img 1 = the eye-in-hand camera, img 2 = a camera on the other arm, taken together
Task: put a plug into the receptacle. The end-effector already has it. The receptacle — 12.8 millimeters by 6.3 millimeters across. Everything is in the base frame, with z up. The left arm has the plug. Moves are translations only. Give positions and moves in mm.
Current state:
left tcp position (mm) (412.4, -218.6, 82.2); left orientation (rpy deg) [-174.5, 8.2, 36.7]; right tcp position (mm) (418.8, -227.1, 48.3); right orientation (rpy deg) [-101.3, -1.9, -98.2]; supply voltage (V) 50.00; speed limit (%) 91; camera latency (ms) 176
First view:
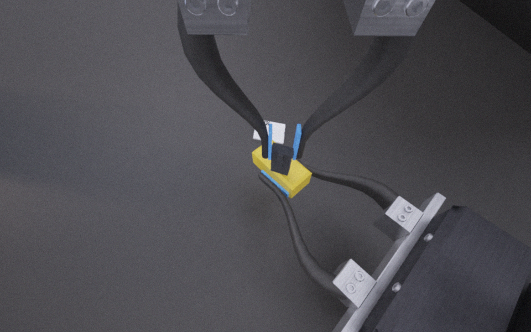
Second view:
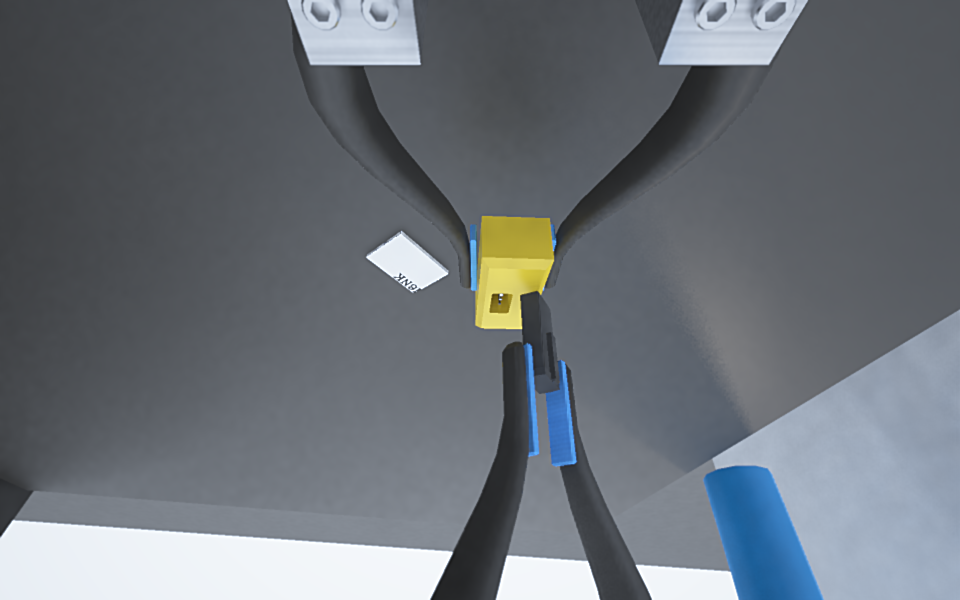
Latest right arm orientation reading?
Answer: [-101.3, -1.9, -98.2]

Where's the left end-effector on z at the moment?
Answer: 82.2
